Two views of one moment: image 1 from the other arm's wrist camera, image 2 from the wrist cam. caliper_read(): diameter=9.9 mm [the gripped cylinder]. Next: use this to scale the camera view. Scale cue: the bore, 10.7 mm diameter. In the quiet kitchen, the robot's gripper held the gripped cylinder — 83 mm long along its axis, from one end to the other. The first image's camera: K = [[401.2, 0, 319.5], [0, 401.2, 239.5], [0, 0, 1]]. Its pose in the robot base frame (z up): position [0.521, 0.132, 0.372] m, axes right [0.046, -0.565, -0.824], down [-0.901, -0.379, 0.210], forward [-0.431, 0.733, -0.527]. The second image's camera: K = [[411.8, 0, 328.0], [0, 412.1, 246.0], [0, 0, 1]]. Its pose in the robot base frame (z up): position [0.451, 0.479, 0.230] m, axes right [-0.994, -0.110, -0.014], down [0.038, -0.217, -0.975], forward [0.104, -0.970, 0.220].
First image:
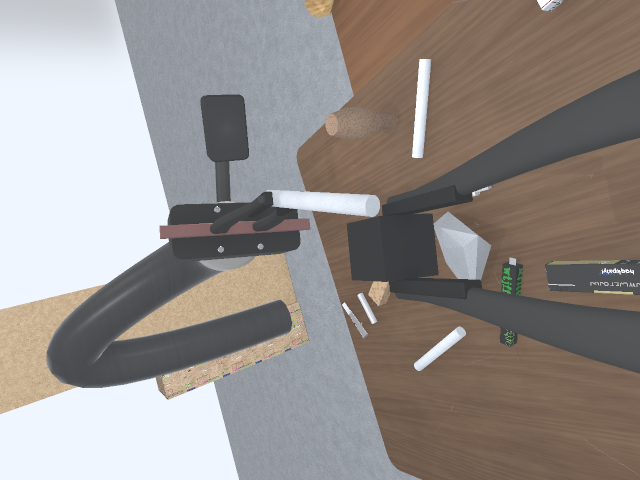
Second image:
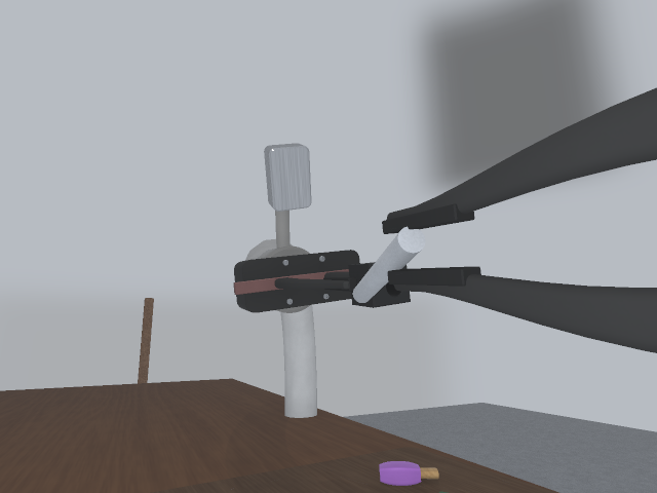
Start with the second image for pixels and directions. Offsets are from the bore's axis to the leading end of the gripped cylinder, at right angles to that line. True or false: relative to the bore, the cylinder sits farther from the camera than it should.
False
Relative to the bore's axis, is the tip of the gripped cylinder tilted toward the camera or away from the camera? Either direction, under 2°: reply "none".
Away
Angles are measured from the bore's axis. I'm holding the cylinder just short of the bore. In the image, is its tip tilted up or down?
Down
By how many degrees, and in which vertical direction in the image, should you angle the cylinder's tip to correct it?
15° up
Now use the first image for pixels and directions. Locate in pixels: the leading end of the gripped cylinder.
(372, 205)
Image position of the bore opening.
(377, 254)
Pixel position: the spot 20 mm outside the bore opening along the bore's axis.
(355, 256)
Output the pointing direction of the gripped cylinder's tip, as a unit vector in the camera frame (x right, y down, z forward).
[0.66, 0.12, -0.75]
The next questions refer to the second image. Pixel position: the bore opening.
(394, 286)
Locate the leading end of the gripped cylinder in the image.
(361, 294)
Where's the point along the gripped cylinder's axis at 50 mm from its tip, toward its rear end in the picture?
(386, 266)
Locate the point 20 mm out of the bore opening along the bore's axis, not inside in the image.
(415, 287)
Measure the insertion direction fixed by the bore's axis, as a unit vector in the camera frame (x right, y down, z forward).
[-0.38, 0.07, 0.92]
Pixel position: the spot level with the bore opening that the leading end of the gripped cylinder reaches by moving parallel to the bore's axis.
(360, 293)
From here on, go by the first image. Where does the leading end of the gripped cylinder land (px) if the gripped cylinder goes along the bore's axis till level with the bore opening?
(375, 205)
